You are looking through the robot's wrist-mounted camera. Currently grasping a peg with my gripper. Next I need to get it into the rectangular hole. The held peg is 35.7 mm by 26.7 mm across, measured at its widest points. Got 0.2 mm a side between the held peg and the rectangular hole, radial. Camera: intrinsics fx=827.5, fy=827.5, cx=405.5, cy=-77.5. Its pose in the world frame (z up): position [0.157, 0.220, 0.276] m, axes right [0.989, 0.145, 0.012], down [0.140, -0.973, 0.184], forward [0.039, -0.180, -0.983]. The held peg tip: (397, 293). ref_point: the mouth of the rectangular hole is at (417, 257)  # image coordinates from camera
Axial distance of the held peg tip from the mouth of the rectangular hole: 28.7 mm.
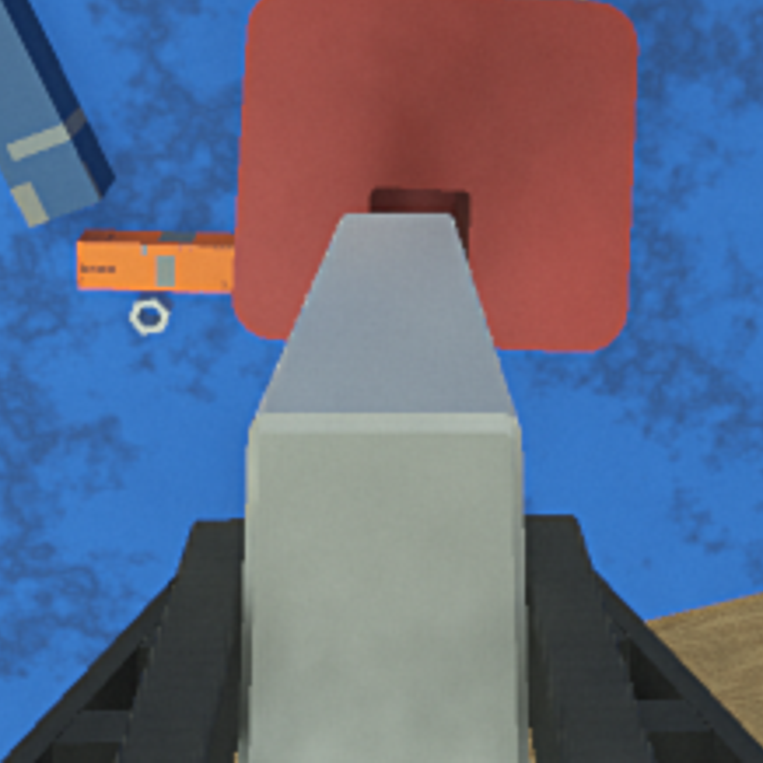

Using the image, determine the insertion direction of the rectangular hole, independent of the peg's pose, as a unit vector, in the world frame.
[0.02, -0.22, -0.98]

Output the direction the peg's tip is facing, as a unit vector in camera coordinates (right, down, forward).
[0.00, 0.18, 0.98]

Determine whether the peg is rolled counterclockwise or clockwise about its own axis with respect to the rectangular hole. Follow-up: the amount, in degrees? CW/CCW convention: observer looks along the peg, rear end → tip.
counterclockwise, 3°

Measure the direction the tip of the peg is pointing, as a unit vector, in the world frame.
[0.06, -0.35, -0.94]

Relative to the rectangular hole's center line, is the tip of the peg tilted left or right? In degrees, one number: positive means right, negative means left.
1

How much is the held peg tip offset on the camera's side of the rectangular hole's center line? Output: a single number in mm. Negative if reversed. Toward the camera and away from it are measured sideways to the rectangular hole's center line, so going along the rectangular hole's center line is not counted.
2.7

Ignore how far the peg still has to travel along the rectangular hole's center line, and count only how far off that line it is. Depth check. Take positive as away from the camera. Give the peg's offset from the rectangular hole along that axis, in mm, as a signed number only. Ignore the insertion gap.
-2.7

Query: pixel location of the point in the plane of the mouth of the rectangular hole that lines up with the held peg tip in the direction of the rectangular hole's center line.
(395, 248)

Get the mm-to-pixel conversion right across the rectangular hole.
3.8

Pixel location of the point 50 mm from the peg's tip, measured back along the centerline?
(394, 370)

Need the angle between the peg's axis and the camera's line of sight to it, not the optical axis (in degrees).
14°

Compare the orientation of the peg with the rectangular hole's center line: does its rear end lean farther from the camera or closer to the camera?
closer

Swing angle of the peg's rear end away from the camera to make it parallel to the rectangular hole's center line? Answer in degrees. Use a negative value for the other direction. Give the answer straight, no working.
8
